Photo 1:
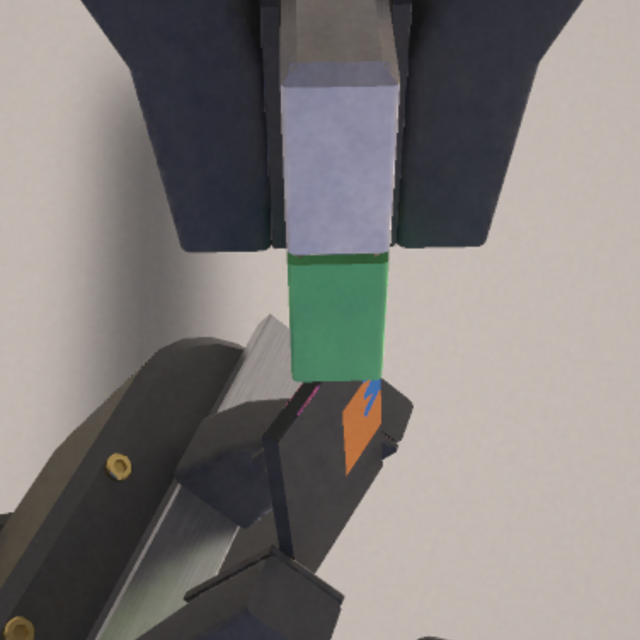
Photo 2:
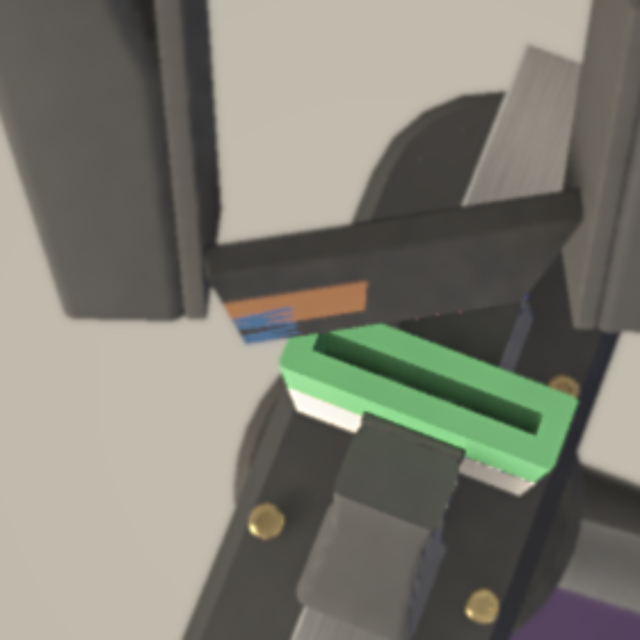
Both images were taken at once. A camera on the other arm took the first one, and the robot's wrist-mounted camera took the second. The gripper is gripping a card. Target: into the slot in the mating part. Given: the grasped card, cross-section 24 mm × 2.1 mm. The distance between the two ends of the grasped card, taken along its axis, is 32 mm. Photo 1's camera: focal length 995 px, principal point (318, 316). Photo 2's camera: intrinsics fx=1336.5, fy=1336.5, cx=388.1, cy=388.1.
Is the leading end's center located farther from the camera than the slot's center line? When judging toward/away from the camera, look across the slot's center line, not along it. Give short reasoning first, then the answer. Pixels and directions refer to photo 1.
Leading end at (323, 366), slot at (331, 263)
Gap along the axis ≈ 21.1 mm
Pushed straight in, it lands at (323, 228)
Its miss has a component of 35.2 px farther from the camera
Scale that way ≈ 6.79 px/mm
Offset = 35.2 / 6.79 = 5.2 mm
Answer: yes
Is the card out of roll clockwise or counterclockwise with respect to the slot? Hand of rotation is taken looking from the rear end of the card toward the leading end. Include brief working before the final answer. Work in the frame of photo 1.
Across its leading end, its midline runs from (315, 363) to (331, 369)
Matched to the slot, that would run from (314, 366) to (332, 365)
So it's rolled about 31° counterclockwise
Answer: counterclockwise
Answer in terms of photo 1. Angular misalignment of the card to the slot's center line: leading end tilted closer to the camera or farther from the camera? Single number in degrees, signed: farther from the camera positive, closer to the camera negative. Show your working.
Leading end at (323, 366)
30 mm back along its center line: (336, 518)
If it were straight, that would be at (324, 509)
The difference has a component of 8.8 px closer to the camera
At about 6.26 px/mm, that's 8.8 / 6.26 = 1.4 mm
Its rear end leans asin(1.4 / 30) = 3° that way, so its leading end points farther from the camera
Answer: 3
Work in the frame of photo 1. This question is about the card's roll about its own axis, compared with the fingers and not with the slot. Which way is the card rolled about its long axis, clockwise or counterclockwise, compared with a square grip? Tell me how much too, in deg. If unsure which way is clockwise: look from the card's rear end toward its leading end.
10 degrees counterclockwise
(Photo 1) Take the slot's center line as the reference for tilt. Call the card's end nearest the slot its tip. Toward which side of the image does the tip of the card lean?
Left
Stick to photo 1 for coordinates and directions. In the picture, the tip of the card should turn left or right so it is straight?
right
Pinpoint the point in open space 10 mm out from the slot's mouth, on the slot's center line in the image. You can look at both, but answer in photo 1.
(331, 333)
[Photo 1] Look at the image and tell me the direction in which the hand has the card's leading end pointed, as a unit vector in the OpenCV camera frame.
[-0.06, -0.73, -0.69]
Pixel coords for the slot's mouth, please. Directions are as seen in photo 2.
(427, 382)
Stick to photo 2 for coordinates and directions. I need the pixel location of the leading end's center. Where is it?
(382, 311)
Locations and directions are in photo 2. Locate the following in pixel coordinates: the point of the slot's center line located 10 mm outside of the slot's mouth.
(431, 364)
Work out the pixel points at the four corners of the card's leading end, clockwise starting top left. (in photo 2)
(242, 321), (516, 278), (520, 302), (245, 345)
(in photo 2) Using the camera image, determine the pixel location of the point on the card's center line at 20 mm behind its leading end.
(389, 268)
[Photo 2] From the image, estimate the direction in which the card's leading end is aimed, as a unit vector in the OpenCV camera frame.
[-0.03, 0.10, 0.99]
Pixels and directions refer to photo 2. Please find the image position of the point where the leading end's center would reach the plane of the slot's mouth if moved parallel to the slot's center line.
(382, 357)
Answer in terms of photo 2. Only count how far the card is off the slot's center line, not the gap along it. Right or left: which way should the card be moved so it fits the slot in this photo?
right
